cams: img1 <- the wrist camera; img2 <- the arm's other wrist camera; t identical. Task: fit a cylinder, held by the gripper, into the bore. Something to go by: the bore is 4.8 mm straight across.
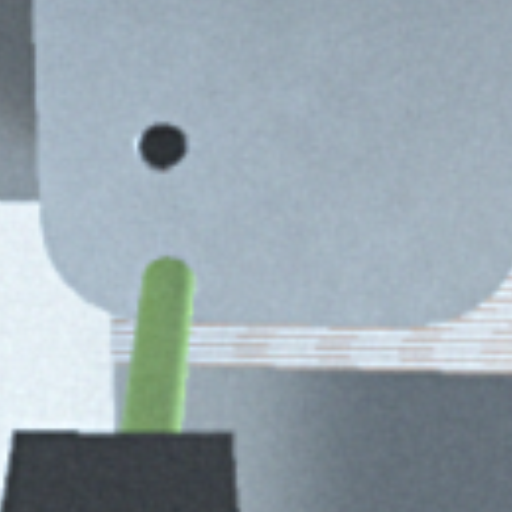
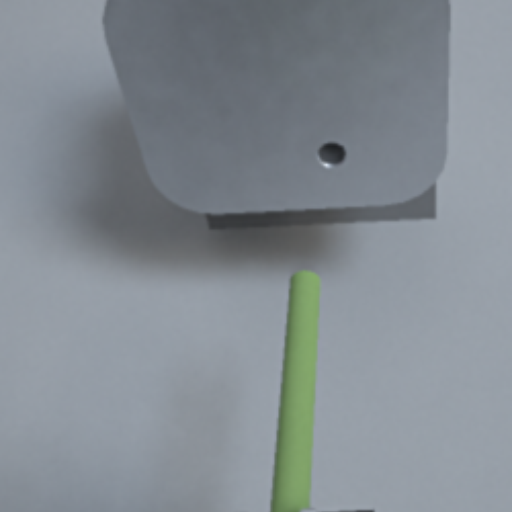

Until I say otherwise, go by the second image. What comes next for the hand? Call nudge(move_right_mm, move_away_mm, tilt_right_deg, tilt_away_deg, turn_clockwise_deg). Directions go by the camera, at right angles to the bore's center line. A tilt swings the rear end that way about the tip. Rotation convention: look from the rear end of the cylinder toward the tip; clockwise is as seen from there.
nudge(2.9, 1.0, 0, -2, 0)
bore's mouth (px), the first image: (162,147)
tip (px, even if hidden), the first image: (168,277)
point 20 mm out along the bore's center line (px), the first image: (155,244)
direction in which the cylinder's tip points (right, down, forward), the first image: [0.03, -0.53, 0.84]
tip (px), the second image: (305,278)
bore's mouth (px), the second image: (332,154)
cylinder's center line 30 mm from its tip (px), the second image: (292,474)
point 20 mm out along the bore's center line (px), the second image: (328,232)
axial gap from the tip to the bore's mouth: 31.0 mm
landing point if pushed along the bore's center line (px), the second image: (315,149)
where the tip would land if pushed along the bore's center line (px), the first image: (177,121)
